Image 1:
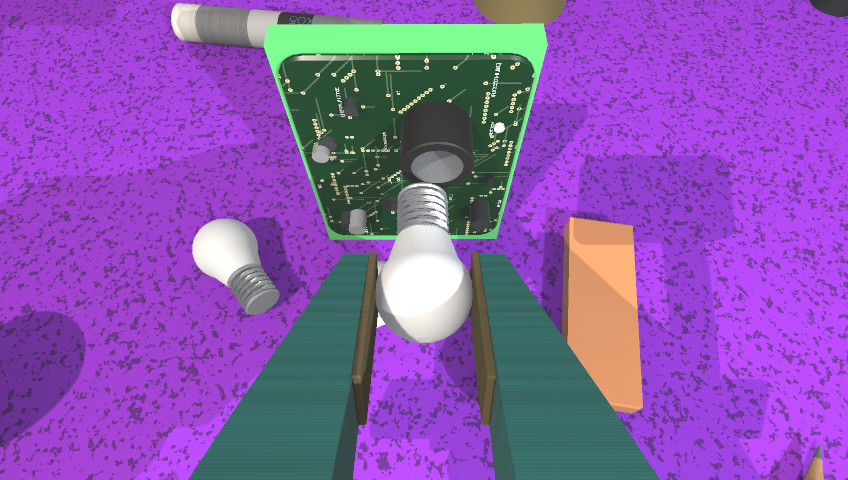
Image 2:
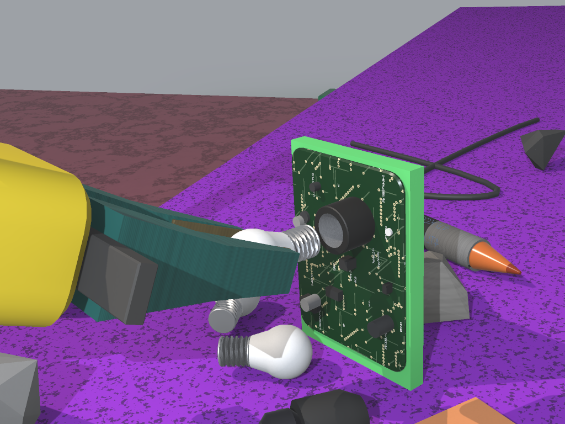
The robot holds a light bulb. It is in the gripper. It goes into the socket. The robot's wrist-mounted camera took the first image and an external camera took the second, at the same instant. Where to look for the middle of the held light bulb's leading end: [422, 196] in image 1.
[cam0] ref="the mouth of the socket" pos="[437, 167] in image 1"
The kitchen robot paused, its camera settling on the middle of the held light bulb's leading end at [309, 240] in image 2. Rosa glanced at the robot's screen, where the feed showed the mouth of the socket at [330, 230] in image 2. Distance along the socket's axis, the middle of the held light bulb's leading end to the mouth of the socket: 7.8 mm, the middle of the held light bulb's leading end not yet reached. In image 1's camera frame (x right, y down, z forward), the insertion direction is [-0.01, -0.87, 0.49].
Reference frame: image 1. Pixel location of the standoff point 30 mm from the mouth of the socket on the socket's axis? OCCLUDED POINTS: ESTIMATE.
[439, 264]

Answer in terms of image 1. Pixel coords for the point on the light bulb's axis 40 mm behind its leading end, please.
[424, 335]

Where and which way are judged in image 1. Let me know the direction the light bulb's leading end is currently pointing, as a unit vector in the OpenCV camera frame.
[-0.02, -0.85, 0.53]

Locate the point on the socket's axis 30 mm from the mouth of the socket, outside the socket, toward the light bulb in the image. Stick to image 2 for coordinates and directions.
[272, 252]

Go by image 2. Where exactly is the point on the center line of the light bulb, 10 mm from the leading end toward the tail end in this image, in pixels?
[291, 246]

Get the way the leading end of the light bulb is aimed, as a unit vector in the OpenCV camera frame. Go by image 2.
[0.77, -0.23, 0.60]

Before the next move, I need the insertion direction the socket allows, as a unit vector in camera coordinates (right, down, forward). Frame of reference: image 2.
[0.77, -0.27, 0.58]

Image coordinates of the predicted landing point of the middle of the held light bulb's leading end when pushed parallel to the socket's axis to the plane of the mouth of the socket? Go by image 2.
[324, 234]

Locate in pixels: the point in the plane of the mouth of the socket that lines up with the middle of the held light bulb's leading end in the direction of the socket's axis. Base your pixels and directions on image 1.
[422, 174]

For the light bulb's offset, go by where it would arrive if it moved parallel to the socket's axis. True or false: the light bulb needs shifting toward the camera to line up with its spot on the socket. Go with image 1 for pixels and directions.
True

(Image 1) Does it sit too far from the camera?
Yes.

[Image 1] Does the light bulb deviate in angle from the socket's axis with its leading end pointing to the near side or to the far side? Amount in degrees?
Far side, 2 deg

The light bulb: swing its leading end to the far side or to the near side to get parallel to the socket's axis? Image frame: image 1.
Near side
